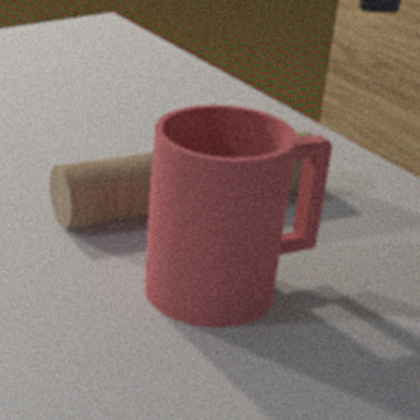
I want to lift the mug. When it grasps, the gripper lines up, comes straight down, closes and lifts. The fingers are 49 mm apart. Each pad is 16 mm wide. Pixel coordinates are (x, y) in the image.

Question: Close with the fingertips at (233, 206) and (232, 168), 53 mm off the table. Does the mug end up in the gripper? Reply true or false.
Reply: true
